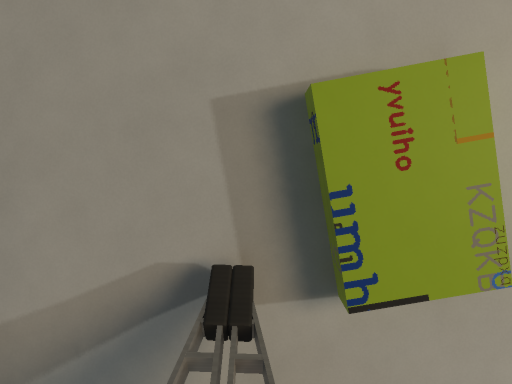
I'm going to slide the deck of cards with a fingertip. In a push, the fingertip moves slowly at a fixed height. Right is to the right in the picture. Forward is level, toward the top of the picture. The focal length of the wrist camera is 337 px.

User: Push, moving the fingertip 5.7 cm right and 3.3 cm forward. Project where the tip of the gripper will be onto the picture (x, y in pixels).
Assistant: (382, 190)

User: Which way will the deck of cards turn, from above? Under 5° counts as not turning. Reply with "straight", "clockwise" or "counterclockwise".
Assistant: straight

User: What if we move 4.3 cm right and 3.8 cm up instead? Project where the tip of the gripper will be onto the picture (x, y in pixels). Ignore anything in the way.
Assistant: (375, 319)

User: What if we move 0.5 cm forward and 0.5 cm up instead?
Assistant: (232, 266)
